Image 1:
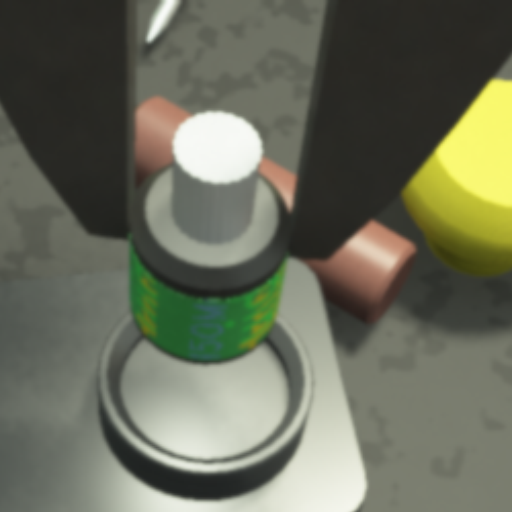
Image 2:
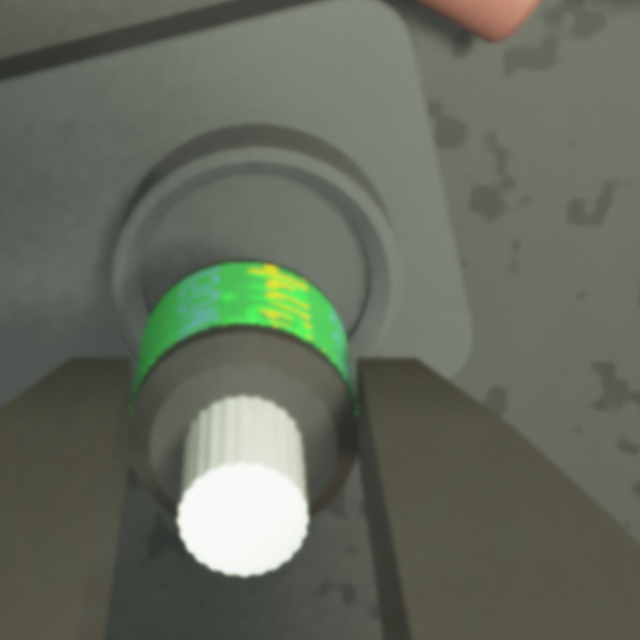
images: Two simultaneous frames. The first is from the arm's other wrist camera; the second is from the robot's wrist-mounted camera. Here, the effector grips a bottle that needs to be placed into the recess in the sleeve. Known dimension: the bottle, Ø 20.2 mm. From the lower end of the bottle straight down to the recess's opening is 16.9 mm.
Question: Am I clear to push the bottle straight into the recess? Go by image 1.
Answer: Yes. It's lined up and straight, so push it straight in.
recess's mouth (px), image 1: (206, 375)
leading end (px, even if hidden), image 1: (203, 309)
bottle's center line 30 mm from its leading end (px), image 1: (215, 168)
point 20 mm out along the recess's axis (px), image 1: (214, 301)
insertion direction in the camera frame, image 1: [-0.13, 0.43, 0.90]
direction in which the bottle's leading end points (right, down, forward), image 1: [-0.12, 0.43, 0.90]
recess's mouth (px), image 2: (256, 289)
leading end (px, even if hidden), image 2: (244, 346)
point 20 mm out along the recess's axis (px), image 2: (258, 365)
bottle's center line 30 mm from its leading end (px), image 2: (243, 495)
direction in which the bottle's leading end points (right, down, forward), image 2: [0.00, -0.40, 0.92]
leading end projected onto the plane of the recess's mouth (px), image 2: (244, 284)
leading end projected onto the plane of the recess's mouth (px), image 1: (197, 371)
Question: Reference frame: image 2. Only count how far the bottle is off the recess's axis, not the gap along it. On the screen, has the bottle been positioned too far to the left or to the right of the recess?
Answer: It has been positioned too far to the left.
